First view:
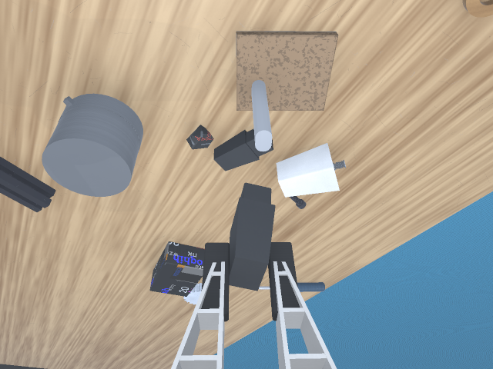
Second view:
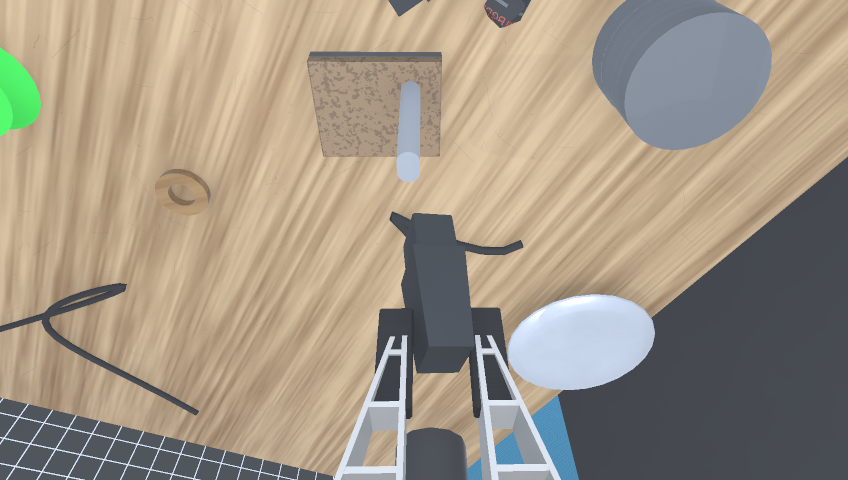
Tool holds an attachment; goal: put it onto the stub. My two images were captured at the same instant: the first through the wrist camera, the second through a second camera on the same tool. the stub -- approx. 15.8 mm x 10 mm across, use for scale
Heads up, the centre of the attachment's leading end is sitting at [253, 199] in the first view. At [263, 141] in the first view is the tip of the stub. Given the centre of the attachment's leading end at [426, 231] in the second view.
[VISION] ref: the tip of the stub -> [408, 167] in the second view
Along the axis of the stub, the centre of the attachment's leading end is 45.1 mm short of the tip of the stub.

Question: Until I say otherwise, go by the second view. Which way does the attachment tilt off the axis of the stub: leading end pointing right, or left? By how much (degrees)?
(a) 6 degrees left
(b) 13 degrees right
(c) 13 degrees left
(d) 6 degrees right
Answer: a
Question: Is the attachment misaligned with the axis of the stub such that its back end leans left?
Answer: No
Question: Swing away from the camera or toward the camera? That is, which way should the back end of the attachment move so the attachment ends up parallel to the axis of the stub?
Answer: Toward
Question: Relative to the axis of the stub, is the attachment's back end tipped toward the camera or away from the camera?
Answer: Away
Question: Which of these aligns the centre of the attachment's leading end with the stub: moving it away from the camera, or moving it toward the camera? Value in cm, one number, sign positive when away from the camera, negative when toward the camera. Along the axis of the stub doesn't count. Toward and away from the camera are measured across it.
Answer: 0.47
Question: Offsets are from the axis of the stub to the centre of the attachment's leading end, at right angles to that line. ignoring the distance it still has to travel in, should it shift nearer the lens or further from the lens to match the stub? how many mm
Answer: further from the lens, 4.7 mm
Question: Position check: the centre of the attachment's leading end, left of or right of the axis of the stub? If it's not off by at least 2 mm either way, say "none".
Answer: Right
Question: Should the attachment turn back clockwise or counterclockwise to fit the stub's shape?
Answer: counterclockwise
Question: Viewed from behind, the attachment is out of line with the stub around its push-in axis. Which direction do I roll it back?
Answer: Counterclockwise
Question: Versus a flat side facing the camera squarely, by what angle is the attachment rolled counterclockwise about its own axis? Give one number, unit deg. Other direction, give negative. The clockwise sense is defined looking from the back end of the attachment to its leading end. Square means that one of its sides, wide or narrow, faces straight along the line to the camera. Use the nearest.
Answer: -17
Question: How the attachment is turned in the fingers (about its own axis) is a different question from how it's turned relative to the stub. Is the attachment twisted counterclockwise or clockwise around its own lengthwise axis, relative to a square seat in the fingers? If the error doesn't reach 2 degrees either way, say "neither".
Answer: Clockwise
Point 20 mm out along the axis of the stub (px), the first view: [265, 162]
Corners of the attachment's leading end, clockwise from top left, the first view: [244, 181], [271, 188], [262, 216], [236, 211]
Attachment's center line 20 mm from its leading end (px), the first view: [251, 226]
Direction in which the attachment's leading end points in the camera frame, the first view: [0.08, -0.59, 0.80]
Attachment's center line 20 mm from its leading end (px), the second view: [433, 278]
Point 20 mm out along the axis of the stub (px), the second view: [407, 197]
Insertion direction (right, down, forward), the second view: [-0.02, -0.69, 0.72]
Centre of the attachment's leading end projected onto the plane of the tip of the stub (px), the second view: [425, 158]
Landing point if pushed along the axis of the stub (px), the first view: [250, 147]
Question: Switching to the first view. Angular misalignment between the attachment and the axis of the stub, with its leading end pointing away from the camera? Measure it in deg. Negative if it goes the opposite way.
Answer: 8
